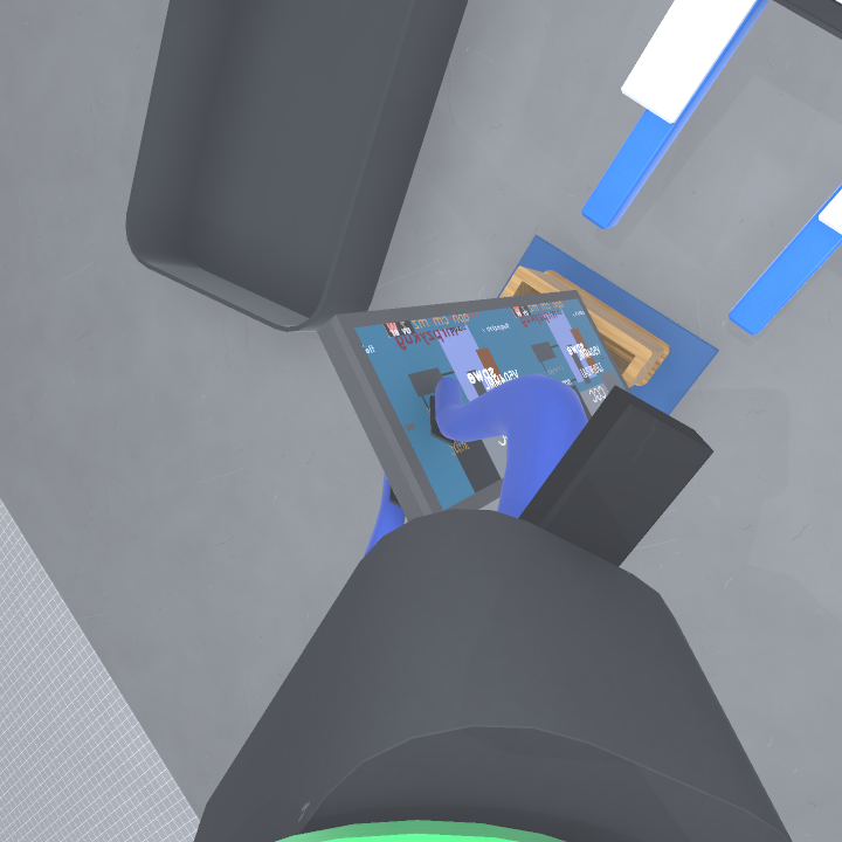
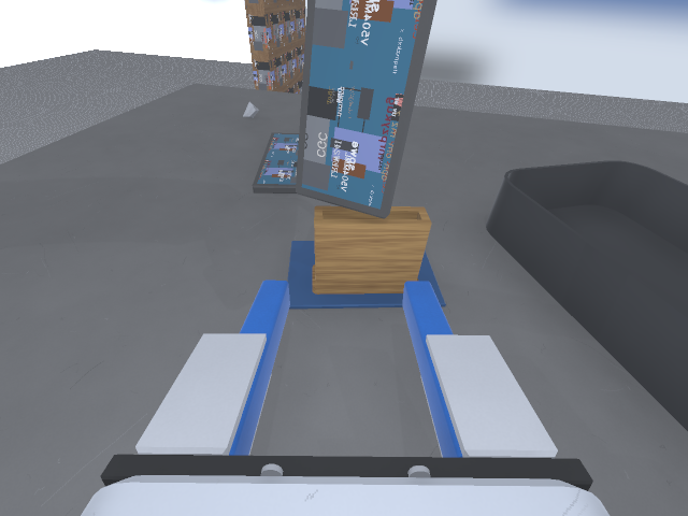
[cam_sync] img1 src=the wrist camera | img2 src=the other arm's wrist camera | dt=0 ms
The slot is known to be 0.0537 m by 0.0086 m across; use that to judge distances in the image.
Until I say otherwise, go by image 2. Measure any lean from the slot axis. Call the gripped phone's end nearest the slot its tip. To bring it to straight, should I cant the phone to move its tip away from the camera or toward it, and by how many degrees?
Tip away from the camera, 11°
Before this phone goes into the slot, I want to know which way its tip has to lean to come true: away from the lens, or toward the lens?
Away from the lens
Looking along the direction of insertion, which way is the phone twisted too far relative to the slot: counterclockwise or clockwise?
clockwise
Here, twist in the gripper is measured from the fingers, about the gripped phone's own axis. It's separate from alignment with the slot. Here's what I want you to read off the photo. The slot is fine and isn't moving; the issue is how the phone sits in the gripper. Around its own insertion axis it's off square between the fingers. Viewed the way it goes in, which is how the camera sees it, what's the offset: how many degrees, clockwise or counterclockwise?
28 degrees clockwise
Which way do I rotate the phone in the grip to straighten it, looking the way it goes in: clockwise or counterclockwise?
counterclockwise
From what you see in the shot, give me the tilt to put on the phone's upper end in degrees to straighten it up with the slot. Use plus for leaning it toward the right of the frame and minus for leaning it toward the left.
-5°
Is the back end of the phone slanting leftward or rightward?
It slants rightward.
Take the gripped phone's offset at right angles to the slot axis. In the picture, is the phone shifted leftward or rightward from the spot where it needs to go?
It's shifted leftward.
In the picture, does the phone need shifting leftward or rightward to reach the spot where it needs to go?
It needs shifting rightward.
